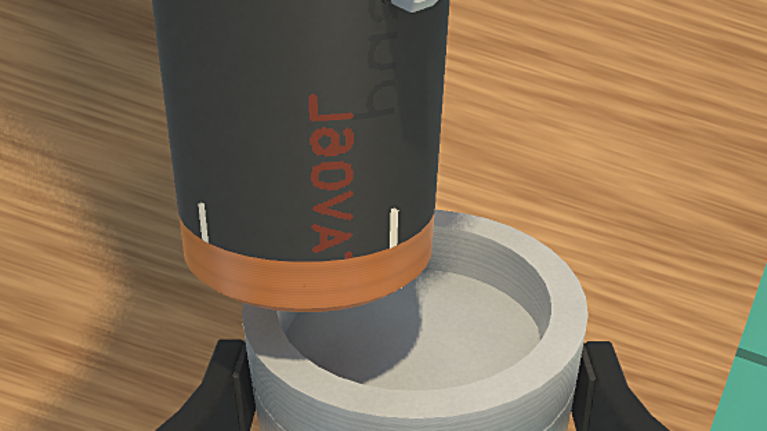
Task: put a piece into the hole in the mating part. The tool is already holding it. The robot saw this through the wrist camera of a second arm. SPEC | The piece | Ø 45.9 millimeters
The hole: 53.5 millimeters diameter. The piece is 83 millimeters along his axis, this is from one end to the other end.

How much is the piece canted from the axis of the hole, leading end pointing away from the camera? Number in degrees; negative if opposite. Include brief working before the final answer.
Leading end at (309, 252)
30 mm back along its center line: (304, 92)
If it were straight, that would be at (296, 98)
The difference has a component of 6.8 px further from the camera
At about 2.55 px/mm, that's 6.8 / 2.55 = 2.7 mm
Its tail end leans asin(2.7 / 30) = 5° that way, so its leading end points nearer to the camera
So: -5

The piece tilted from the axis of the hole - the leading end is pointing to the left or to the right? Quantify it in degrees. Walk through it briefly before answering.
Leading end at (309, 252)
30 mm back along its center line: (304, 92)
If it were straight, that would be at (296, 98)
The difference has a component of 8.4 px to the right
At about 6.05 px/mm, that's 8.4 / 6.05 = 1.4 mm
Its tail end leans asin(1.4 / 30) = 3° that way, so its leading end points to the left
So: left, 3 degrees

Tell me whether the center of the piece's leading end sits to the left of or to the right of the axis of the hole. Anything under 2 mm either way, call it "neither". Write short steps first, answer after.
Leading end at (309, 252), hole at (413, 297)
Gap along the axis ≈ 11.1 mm
Pushed straight in, it lands at (313, 299)
Its miss has a component of 100.2 px to the left
Scale that way ≈ 5.1 px/mm
Offset = 100.2 / 5.1 = 19.6 mm
So: left

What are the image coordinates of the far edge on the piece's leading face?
(311, 203)

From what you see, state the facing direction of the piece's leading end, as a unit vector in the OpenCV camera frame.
[-0.02, 0.81, 0.59]
